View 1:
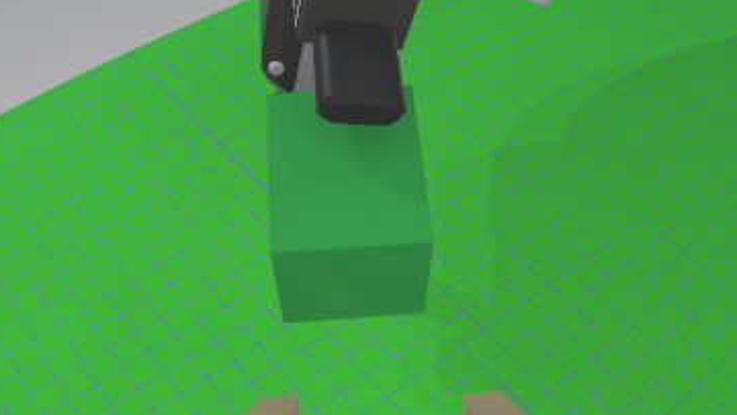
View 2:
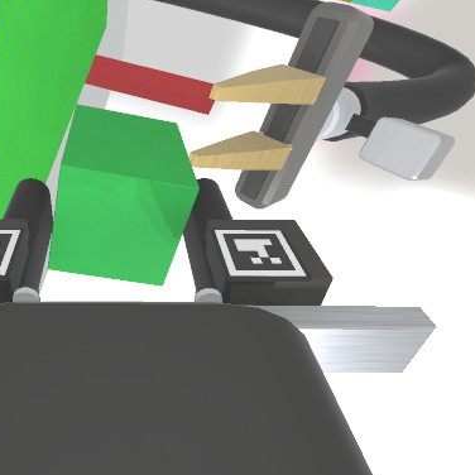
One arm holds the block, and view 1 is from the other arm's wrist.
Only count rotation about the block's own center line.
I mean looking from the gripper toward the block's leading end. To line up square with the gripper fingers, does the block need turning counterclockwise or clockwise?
Counterclockwise
